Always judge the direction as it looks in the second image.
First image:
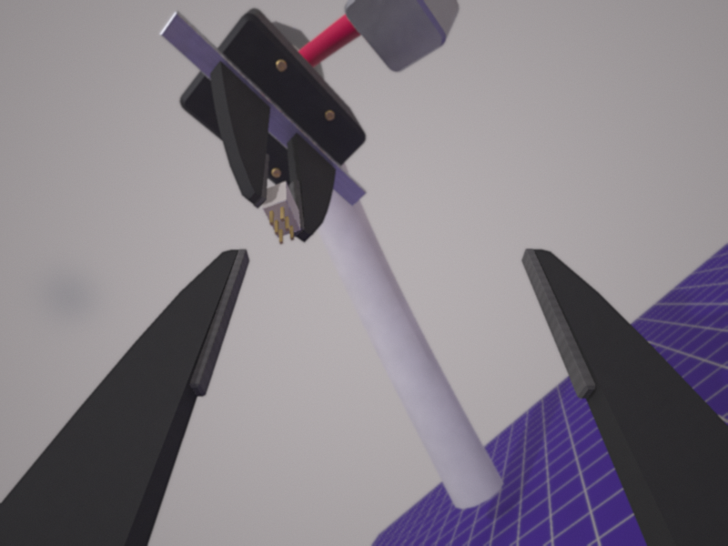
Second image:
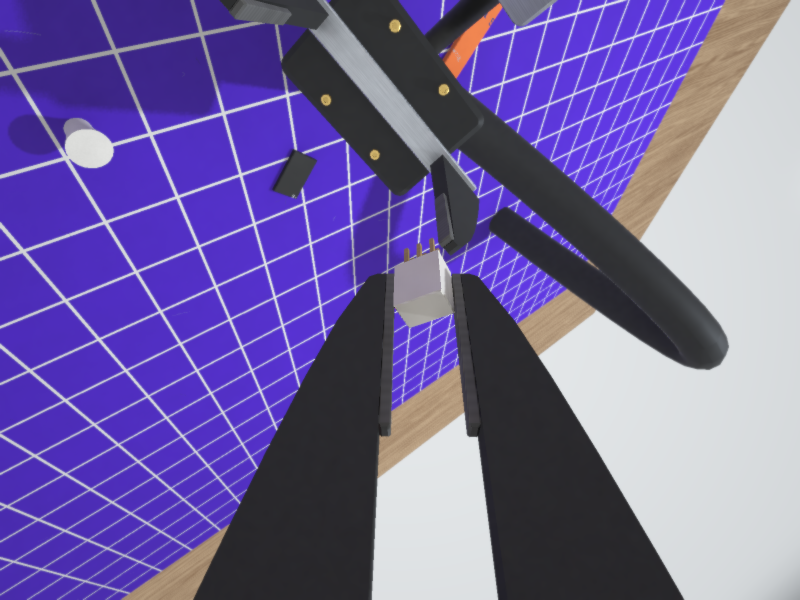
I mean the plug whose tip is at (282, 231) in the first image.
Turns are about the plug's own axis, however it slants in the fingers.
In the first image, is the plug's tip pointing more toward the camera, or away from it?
Toward
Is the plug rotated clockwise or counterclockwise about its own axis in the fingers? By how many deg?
26.2 degrees counterclockwise
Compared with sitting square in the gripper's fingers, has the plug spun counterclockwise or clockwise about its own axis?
Counterclockwise
